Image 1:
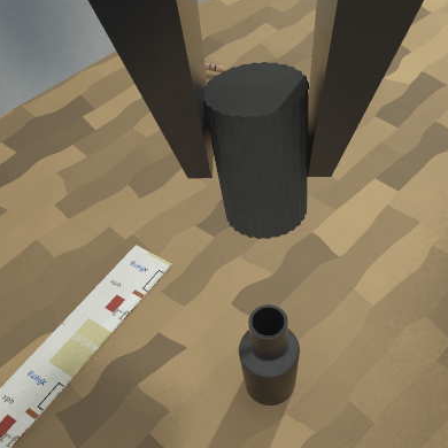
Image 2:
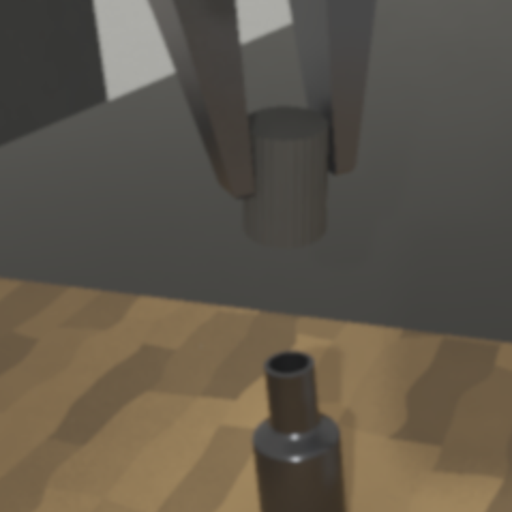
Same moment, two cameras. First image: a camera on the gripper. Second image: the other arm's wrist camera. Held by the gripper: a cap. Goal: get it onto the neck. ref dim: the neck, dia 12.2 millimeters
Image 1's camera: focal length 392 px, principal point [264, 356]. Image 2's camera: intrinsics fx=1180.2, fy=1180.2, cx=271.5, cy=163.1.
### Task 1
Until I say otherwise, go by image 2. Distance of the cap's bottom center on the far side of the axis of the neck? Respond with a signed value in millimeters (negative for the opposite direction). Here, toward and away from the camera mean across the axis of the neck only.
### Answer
-7.1
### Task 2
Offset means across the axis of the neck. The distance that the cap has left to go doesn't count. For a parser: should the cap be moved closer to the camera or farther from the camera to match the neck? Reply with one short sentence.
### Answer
It should be moved farther from the camera.
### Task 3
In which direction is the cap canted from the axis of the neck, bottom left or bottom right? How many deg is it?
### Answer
left, 5°
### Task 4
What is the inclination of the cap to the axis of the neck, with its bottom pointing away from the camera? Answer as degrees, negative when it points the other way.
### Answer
+5
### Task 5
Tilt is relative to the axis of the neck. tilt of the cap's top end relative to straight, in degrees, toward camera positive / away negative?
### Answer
+5°
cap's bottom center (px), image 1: [266, 210]
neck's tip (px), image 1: [268, 321]
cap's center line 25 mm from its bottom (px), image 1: [255, 90]
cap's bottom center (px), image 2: [284, 227]
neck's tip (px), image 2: [289, 362]
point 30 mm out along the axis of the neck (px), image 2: [277, 248]
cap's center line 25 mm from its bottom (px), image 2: [285, 124]
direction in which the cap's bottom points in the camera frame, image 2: [0.00, 0.90, 0.43]
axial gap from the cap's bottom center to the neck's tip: 38.0 mm
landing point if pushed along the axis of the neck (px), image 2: [298, 377]
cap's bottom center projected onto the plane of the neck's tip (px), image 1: [268, 300]
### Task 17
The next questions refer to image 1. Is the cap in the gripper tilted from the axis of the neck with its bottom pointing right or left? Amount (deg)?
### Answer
right, 3°
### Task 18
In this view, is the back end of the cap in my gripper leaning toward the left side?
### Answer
Yes
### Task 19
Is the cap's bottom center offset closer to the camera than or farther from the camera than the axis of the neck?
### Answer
farther
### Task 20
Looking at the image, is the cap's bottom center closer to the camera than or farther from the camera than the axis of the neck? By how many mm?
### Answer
farther, 7.4 mm
